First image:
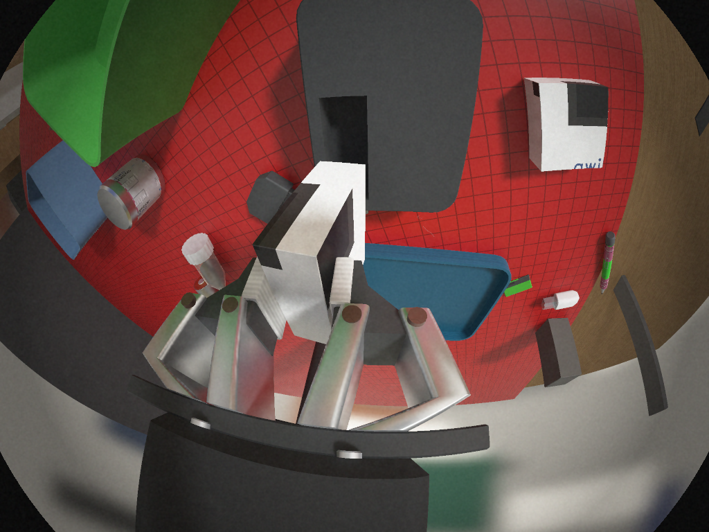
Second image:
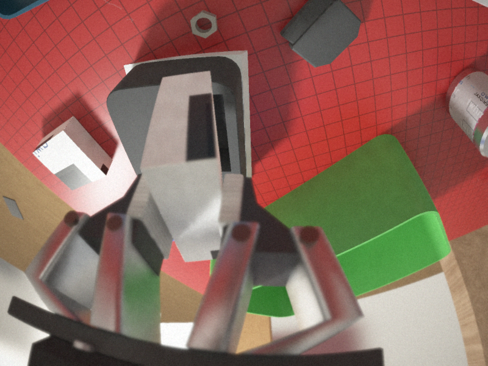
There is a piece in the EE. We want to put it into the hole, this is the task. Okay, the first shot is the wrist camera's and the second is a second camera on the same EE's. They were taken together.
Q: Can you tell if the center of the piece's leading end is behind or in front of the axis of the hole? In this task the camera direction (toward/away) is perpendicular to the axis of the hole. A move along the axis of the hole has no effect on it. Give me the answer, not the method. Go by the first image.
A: behind

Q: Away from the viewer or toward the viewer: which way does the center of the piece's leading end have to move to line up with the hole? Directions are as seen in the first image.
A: toward

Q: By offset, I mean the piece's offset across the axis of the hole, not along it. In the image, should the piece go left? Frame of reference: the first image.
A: Yes

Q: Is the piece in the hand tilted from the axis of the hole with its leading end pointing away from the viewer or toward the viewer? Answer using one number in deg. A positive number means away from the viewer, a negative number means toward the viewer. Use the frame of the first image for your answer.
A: -2.2

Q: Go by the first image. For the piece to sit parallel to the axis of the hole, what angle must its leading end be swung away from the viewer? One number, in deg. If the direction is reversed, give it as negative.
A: +2.2

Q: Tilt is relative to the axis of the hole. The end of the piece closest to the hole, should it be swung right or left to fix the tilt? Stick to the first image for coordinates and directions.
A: It should be swung left.

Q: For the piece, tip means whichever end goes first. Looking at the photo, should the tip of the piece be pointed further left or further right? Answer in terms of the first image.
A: It should be pointed further left.

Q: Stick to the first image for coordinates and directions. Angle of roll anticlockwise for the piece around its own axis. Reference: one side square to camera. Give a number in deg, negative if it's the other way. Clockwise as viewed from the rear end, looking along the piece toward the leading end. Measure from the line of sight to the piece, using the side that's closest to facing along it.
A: +23.3

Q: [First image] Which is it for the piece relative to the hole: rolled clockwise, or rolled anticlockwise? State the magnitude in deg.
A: 1.1° clockwise
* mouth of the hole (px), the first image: [346, 152]
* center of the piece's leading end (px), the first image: [345, 215]
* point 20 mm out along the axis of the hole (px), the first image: [341, 172]
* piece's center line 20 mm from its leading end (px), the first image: [329, 246]
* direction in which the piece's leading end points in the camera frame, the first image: [0.26, -0.73, 0.63]
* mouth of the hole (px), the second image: [209, 137]
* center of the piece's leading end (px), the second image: [195, 127]
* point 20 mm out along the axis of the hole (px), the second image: [202, 164]
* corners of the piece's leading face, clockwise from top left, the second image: [162, 77], [210, 70], [221, 167], [185, 171]
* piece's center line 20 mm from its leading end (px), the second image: [195, 160]
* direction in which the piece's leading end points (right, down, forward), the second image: [-0.13, -0.74, 0.66]
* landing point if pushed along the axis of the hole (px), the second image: [203, 103]
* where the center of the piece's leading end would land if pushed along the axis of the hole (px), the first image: [349, 191]

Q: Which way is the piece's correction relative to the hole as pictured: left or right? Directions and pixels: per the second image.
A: Right

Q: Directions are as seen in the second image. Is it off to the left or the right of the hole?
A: left

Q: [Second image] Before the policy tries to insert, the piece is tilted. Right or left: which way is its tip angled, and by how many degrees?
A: Left, 10.8 degrees

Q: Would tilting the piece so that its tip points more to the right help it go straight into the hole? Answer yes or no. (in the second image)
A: yes
